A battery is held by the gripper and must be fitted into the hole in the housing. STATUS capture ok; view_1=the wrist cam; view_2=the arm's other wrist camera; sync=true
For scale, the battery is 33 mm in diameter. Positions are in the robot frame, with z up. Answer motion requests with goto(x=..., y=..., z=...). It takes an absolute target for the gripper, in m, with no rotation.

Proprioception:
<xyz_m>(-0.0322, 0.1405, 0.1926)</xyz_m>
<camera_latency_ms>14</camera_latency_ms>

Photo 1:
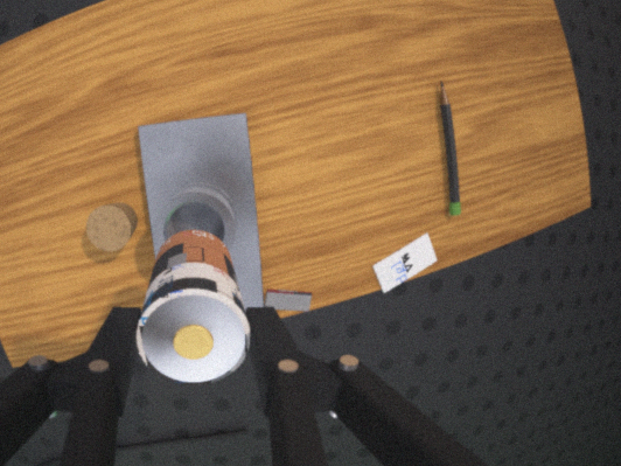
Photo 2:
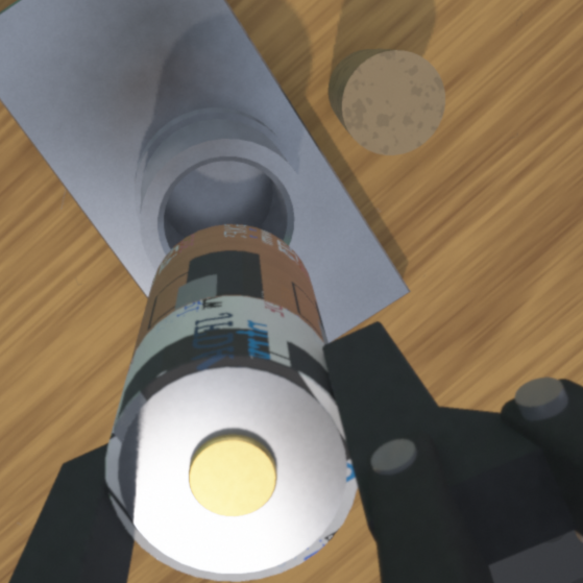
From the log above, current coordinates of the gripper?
(-0.0322, 0.1405, 0.1926)
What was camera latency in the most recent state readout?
14 ms
